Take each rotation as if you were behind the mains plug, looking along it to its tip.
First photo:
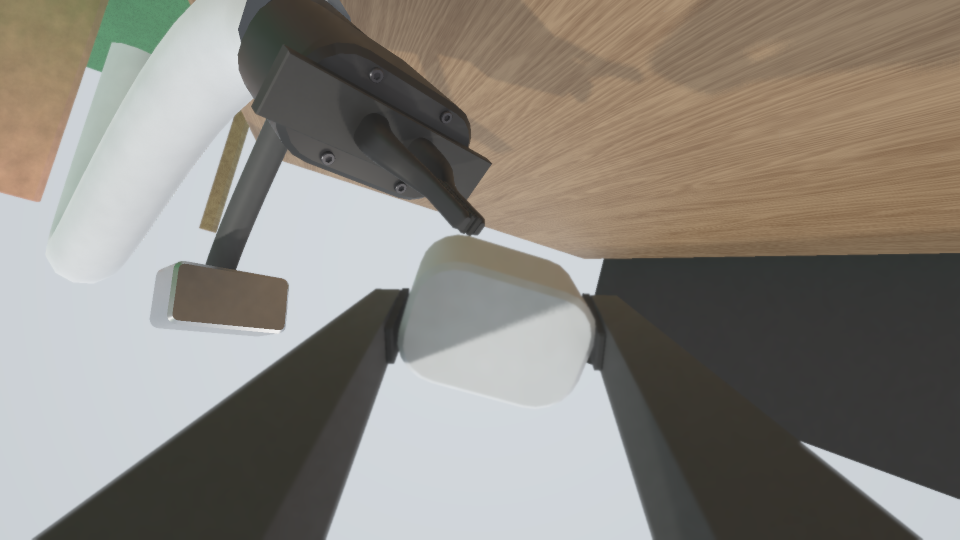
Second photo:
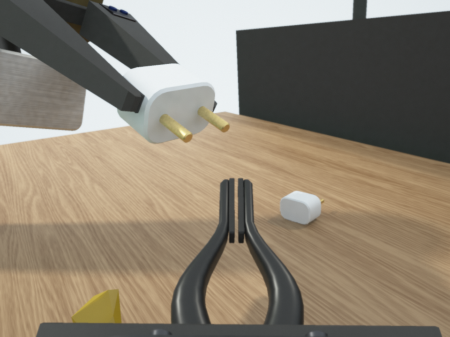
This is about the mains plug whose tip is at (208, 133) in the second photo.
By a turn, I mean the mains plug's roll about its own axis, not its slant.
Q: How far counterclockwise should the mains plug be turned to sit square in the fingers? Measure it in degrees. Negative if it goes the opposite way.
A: 16
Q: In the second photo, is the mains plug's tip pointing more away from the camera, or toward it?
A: toward
